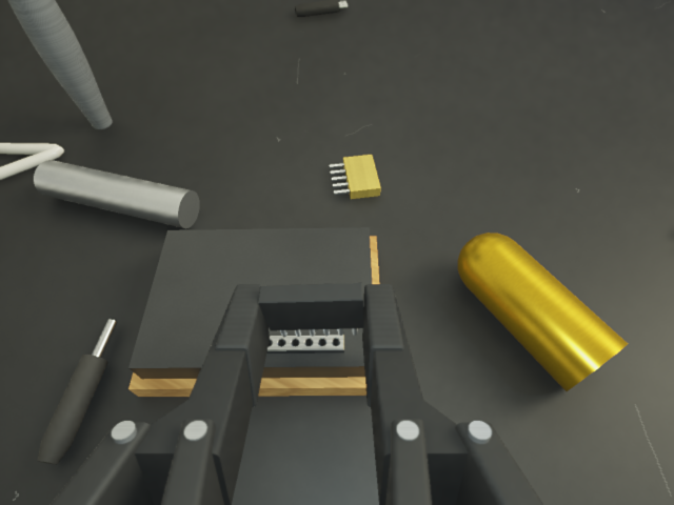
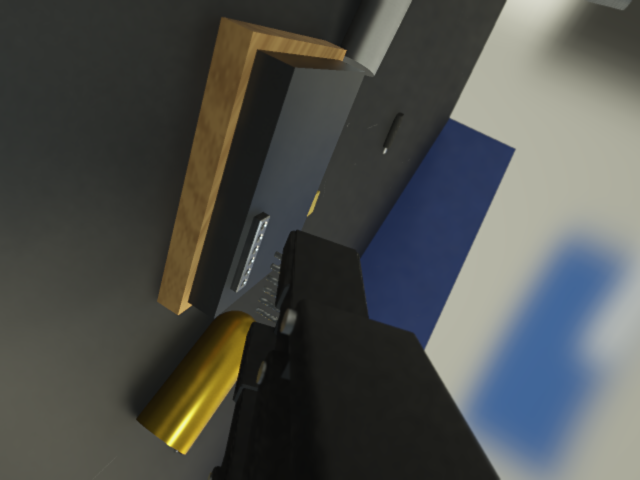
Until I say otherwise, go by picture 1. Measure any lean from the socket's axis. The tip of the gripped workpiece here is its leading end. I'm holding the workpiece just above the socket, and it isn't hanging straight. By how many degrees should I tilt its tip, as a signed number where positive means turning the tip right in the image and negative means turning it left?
-2°

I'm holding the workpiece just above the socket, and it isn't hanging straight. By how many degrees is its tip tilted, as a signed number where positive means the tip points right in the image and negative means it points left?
2°

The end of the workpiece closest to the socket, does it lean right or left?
It leans right.

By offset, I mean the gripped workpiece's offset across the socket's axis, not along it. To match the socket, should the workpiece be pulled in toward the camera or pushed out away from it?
Pushed out

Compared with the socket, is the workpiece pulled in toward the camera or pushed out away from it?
Pulled in

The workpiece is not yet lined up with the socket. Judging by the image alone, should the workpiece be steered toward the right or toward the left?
Toward the left

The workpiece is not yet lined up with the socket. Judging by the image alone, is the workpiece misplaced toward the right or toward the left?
Toward the right
